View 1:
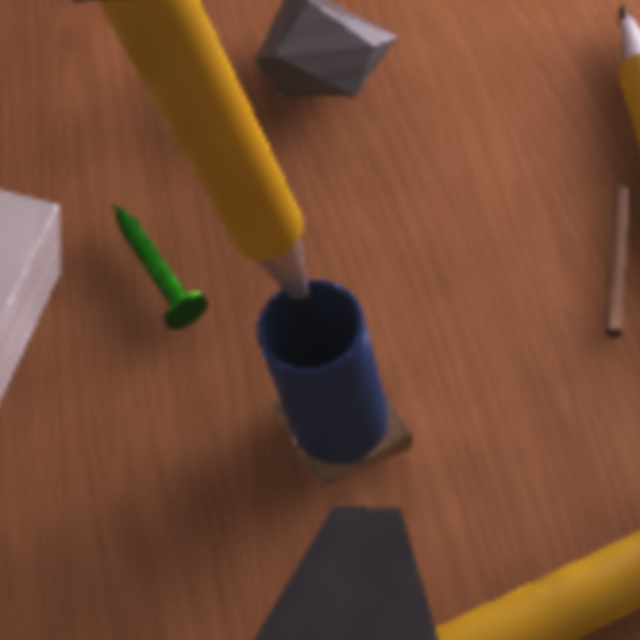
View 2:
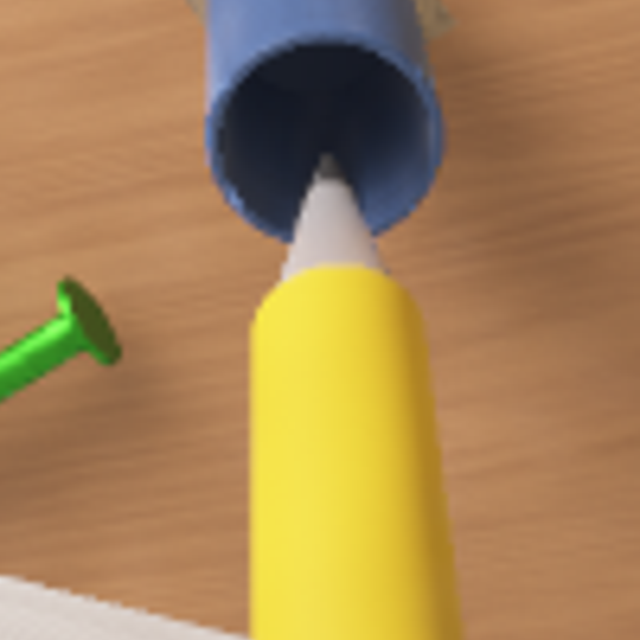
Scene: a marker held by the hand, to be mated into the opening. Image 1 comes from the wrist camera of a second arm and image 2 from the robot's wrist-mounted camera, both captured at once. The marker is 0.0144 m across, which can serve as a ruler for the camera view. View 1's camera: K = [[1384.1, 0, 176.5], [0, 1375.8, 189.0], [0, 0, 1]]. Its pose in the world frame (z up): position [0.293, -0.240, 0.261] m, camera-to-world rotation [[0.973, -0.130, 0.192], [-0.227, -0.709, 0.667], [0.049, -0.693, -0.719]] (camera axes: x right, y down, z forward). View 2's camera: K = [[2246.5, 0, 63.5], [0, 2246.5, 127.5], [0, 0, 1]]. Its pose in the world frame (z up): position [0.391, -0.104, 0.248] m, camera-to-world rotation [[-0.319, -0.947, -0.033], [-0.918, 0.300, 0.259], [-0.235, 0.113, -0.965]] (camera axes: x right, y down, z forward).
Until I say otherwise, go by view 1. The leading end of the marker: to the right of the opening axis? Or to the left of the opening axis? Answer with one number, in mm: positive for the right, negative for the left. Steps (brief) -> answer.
Leading end at [308, 309], opening at [310, 324]
Gap along the axis ≈ 6.5 mm
Pushed straight in, it lands at [313, 324]
Its miss has a component of 3.1 px to the right
Scale that way ≈ 4.69 px/mm
Offset = 3.1 / 4.69 = 0.7 mm
So: 0.7
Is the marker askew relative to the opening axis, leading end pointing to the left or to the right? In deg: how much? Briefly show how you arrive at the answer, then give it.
Leading end at [308, 309]
50 mm back along its center line: [237, 171]
If it were straight, that would be at [265, 171]
The difference has a component of 27.5 px to the left
At about 5.49 px/mm, that's 27.5 / 5.49 = 5.0 mm
Its rear end leans asin(5.0 / 50) = 6° that way, so its leading end points to the right
So: 6° right
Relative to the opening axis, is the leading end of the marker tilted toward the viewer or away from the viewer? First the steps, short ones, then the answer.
If it were straight, the marker would be seen about 32° from end-on
It's seen about 34° from end-on
Its rear end leans 34 - 32 = 2° away from the viewer, so its leading end points toward the viewer
So: toward
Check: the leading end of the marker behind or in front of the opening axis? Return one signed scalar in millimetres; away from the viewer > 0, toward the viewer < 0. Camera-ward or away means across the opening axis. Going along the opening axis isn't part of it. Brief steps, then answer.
View 1: leading end at [308, 309], opening at [310, 324]
View 2: leading end at [327, 161], opening at [324, 142]
Let g be the gap along the axis, d the offset away from view 1's camera, and s the offset to the right in view 1
s ≈ 0.7 mm
In view 1 it looks 3.2 mm out along the axis: 0.52 g + 0.86 d = 3.2
In view 2 it looks 0.1 mm across the axis (right is positive): -0.98 d - 0.19 s = 0.1
Solving: g = 6.5 mm, d = -0.2 mm
So: -0.2
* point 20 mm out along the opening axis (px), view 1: [294, 276]
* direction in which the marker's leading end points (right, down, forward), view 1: [0.33, 0.57, 0.75]
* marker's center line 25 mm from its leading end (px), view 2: [336, 302]
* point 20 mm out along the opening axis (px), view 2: [333, 225]
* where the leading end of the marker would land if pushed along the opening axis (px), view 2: [324, 135]
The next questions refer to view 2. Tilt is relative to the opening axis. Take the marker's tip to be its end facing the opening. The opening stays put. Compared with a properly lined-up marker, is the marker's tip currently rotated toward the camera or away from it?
The tip is rotated 6° toward the camera.
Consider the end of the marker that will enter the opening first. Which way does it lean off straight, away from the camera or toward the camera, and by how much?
Toward the camera, 6°
